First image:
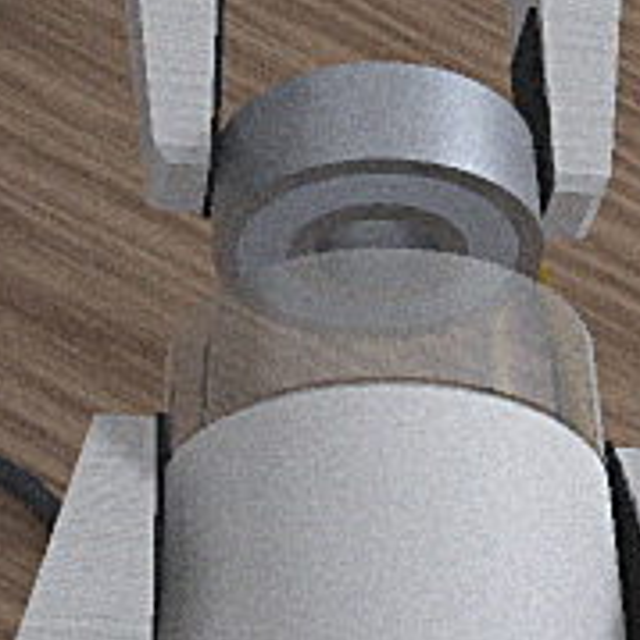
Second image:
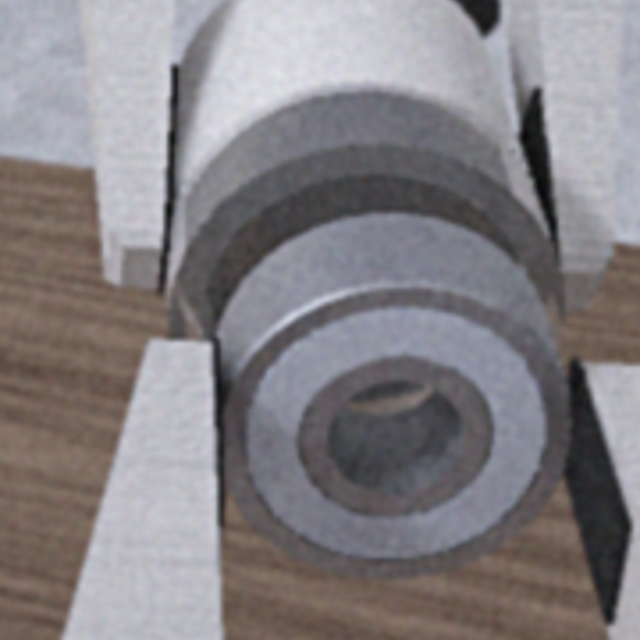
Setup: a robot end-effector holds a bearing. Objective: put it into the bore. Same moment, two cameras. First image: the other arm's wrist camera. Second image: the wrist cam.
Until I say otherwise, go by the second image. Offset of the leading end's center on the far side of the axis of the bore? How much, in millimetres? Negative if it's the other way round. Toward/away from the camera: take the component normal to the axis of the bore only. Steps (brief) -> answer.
The second image: leading end at [382, 360], bore at [366, 319]
The first image: leading end at [377, 255], bore at [379, 364]
Let g be the gap along the axis, d the offset away from the second image's camera, and s the offset to the right in the second image
s ≈ 0.9 mm
In the second image it looks 3.8 mm out along the axis: 0.57 g + 0.82 d = 3.8
In the first image it looks 10.0 mm out along the axis: 0.87 g - 0.46 d + 0.2 s = 10.0
Solving: g = 10.0 mm, d = -2.3 mm
So: -2.3

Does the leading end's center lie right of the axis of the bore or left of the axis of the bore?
Right

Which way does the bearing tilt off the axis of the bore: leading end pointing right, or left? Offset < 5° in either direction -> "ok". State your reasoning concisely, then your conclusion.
Leading end at [382, 360]
10 mm back along its center line: [394, 430]
If it were straight, that would be at [393, 430]
The difference has a component of 0.8 px right
At about 11.69 px/mm, that's 0.8 / 11.69 = 0.1 mm
Its tail end leans asin(0.1 / 10) = 1° that way, so its leading end points left
So: ok
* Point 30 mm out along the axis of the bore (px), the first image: [371, 100]
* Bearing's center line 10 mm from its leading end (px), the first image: [373, 166]
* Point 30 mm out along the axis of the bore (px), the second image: [399, 533]
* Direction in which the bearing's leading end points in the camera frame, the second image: [-0.04, -0.35, 0.94]
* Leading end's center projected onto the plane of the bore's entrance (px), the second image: [372, 297]
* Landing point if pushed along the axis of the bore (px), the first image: [380, 350]
